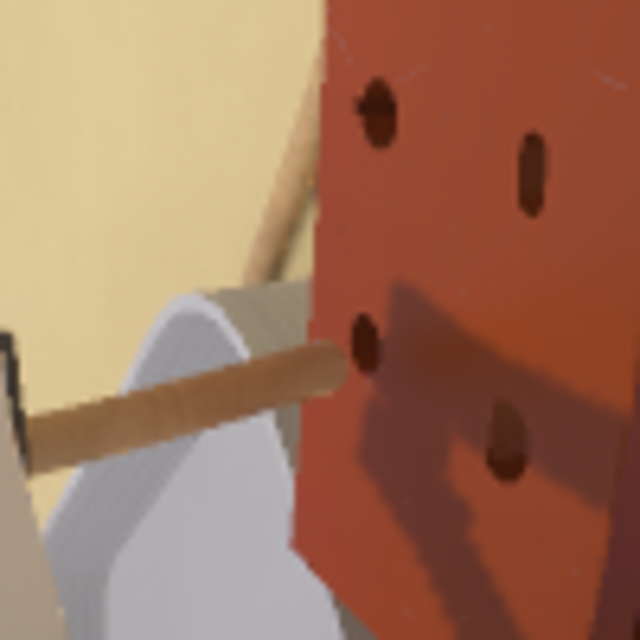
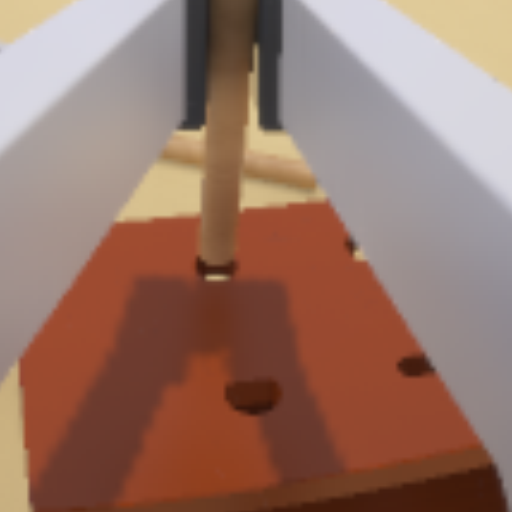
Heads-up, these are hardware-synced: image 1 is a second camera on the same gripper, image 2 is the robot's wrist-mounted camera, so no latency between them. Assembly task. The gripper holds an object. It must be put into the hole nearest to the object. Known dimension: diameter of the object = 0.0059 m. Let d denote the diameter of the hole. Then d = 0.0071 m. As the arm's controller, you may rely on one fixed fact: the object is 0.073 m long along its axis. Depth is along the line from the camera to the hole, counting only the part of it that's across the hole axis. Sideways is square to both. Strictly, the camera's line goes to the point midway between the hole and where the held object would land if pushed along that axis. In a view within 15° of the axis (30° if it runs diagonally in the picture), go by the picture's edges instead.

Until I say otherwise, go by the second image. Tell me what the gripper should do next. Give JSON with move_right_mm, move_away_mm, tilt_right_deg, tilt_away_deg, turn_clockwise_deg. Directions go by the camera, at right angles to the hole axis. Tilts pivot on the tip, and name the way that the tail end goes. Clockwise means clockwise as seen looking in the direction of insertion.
{"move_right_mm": 0.0, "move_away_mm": 2.4, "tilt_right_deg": -1, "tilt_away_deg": 12, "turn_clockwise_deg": 0}
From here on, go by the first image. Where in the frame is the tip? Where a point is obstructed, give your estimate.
(333, 363)
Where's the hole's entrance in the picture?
(363, 345)
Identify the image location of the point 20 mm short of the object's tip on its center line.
(182, 407)
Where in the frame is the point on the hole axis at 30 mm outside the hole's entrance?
(111, 381)
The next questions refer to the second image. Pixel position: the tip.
(216, 253)
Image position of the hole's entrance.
(216, 265)
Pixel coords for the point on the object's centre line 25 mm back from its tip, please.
(224, 153)
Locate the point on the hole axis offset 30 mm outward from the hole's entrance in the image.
(221, 119)
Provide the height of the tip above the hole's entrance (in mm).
5.1
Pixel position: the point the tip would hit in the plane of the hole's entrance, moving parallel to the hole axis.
(215, 275)
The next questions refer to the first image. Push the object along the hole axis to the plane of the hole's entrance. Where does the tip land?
(373, 356)
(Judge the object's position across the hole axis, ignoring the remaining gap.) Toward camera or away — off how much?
1.9 mm toward the camera.
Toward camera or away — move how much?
1.9 mm away from the camera.
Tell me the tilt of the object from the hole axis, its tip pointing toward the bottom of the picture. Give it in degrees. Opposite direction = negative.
-6
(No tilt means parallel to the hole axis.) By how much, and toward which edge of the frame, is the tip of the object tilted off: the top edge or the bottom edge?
6° toward the top edge
